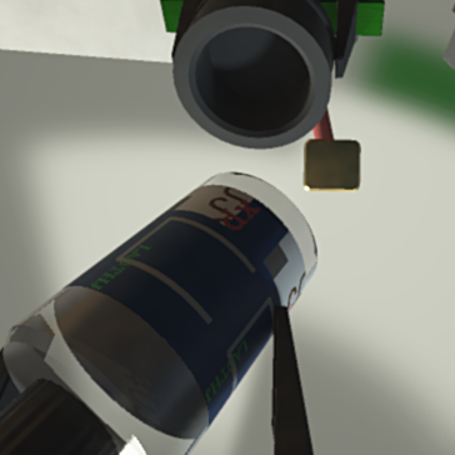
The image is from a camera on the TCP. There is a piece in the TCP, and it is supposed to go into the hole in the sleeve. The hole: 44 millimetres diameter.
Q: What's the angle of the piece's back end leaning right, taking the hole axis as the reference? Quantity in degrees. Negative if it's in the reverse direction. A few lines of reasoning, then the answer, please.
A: Leading end at x=256, y=231
50 mm back along its center line: x=130, y=363
If it were straight, that would be at x=225, y=404
The difference has a component of 102.6 px left
At about 4.76 px/mm, that's 102.6 / 4.76 = 21.6 mm
Its back end leans asin(21.6 / 50) = 26° that way, so its leading end points right
Answer: -26
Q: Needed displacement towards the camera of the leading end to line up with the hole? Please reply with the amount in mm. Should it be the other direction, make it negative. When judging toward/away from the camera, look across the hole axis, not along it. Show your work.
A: Leading end at x=256, y=231, hole at x=252, y=85
Gap along the axis ≈ 56.7 mm
Pushed straight in, it lands at x=275, y=127
Its miss has a component of 34.7 px away from the camera
Scale that way ≈ 2.19 px/mm
Offset = 34.7 / 2.19 = 15.8 mm
Answer: 15.8
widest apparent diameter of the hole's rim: 119 px
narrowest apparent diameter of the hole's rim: 102 px
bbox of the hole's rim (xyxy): [193, 29, 310, 133]
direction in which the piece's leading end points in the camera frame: [0.45, -0.45, 0.78]
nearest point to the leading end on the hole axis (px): x=223, y=184
